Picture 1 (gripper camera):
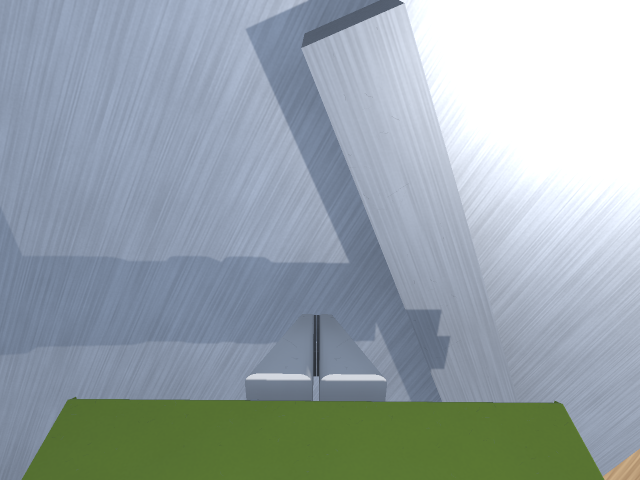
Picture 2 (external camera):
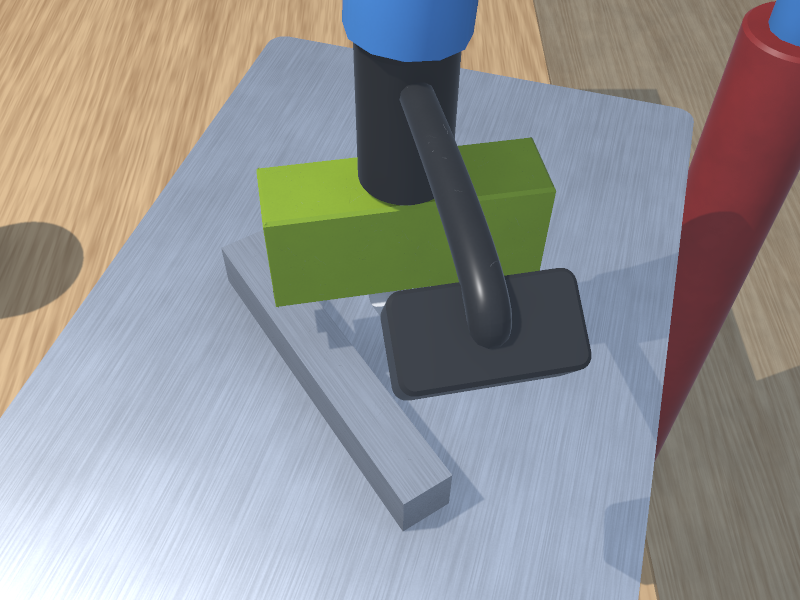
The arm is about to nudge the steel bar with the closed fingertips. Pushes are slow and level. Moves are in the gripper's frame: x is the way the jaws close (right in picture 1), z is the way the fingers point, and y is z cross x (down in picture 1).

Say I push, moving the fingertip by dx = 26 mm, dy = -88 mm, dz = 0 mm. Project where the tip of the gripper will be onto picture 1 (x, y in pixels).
(407, 94)

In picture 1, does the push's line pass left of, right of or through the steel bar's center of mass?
Left of it

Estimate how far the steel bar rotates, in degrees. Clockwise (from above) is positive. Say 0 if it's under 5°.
16

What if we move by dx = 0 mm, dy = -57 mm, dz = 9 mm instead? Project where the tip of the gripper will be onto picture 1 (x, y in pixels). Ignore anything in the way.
(318, 182)

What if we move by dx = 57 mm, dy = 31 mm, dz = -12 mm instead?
(458, 408)
